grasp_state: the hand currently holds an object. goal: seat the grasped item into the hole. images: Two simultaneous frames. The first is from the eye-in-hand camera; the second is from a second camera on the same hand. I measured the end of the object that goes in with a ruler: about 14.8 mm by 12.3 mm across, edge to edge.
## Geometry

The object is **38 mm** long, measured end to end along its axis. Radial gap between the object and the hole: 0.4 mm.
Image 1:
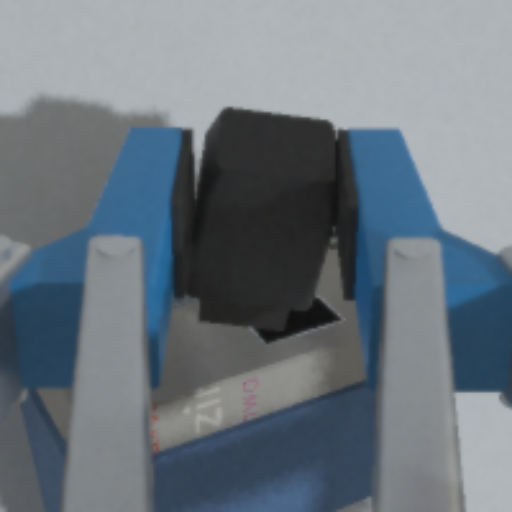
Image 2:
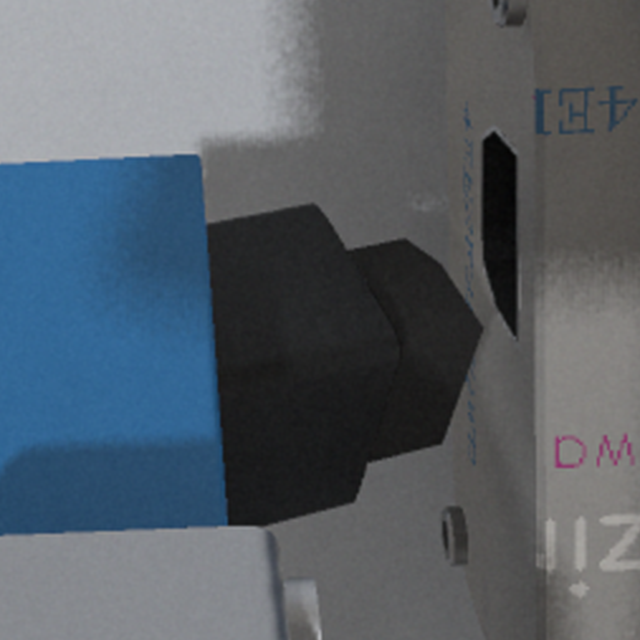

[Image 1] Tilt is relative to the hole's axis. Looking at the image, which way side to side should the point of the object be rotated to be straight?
Right

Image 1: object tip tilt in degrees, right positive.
-8

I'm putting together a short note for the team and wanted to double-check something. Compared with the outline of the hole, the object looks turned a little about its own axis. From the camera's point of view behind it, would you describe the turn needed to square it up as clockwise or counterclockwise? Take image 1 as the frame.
Counterclockwise

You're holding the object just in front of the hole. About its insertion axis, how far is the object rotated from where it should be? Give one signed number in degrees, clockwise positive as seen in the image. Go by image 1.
+29°

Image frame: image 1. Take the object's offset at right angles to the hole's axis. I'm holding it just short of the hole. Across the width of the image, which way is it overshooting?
To the left.

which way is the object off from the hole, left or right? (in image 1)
left

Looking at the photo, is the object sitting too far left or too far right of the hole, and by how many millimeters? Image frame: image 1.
Too far left, 8 mm

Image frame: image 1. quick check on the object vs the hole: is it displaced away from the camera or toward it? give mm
toward the camera, 4 mm

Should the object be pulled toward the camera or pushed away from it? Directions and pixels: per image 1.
pushed

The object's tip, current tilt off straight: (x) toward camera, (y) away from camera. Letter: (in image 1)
y
